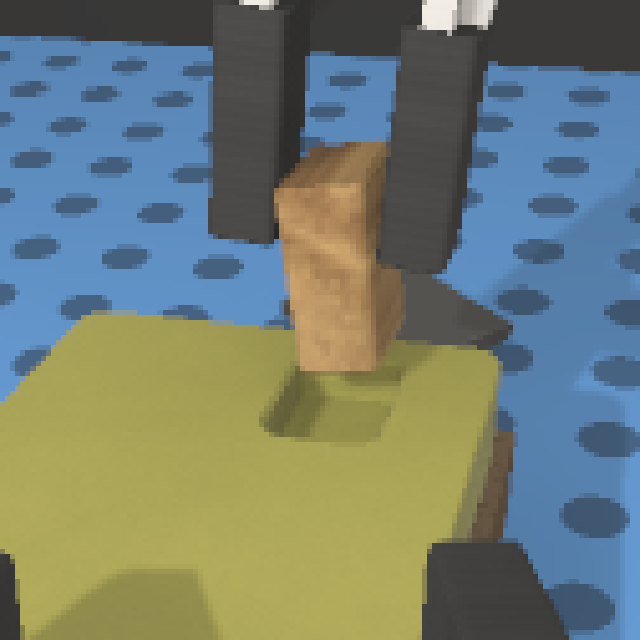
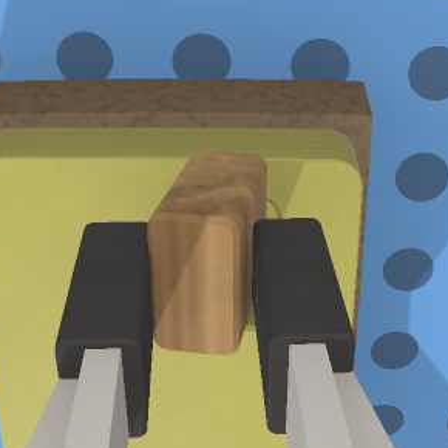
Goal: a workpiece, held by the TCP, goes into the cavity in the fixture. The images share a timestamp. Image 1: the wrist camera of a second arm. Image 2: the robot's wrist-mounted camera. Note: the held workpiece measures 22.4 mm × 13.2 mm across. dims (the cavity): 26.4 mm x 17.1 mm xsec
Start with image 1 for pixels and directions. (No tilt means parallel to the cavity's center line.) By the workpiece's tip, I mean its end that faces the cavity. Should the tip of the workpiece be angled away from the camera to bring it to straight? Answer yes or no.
yes
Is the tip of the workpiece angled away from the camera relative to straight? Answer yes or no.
no
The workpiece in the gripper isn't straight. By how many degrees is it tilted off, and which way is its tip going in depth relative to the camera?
3°, tip toward the camera
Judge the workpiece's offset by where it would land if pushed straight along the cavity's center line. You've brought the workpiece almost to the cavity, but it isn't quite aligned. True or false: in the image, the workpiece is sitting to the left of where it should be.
False
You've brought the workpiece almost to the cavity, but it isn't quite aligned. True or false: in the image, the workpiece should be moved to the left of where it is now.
True
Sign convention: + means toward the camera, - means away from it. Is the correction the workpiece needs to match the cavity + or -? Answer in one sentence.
The correction is +.
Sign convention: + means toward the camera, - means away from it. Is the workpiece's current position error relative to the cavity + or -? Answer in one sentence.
The error is -.
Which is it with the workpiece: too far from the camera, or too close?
Too far from the camera, 11 mm.
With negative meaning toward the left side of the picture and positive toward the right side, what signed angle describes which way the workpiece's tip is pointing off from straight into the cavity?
+7°
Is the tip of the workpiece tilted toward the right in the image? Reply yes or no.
yes
